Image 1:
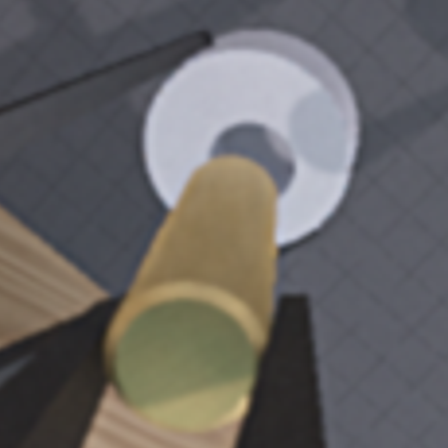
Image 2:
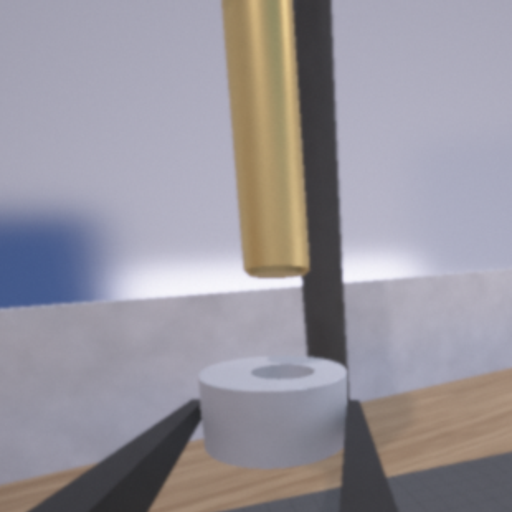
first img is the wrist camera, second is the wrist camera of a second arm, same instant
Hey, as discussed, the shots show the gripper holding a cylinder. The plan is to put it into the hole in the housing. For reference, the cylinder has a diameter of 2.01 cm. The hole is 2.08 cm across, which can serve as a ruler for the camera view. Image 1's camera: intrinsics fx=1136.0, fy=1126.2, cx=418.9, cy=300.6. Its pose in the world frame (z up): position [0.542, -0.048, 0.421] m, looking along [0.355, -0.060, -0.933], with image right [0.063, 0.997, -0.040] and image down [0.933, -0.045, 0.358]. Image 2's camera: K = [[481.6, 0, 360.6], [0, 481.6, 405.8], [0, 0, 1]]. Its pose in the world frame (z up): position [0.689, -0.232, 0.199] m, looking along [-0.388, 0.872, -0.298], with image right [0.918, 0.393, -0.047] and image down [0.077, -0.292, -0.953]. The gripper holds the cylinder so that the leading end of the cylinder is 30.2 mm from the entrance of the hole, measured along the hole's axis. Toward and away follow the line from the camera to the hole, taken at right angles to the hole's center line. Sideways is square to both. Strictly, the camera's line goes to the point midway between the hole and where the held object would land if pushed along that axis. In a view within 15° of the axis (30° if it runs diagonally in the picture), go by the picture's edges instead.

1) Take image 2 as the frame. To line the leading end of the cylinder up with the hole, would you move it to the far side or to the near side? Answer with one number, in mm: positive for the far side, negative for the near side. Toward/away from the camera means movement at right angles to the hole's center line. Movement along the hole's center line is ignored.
-0.9
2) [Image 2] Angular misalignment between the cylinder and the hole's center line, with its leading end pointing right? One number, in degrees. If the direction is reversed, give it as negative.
+2
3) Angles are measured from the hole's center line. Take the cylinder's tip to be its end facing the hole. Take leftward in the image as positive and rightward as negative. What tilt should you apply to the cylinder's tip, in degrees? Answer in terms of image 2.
2°
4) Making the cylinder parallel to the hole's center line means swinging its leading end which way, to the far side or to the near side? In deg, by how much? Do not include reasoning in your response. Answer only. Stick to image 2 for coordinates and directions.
Far side, 10 degrees
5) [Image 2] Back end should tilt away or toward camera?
toward
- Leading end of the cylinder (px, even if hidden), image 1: [230, 202]
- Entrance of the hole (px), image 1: [251, 164]
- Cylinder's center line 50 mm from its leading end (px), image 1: [214, 261]
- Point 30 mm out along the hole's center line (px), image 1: [229, 207]
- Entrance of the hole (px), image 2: [283, 371]
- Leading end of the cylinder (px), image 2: [277, 275]
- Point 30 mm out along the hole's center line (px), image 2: [279, 276]
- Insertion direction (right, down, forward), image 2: [-0.01, 0.95, 0.30]
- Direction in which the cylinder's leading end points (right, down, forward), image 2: [0.05, 0.99, 0.14]
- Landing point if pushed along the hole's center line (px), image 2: [280, 370]
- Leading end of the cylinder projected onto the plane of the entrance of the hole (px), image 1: [252, 160]
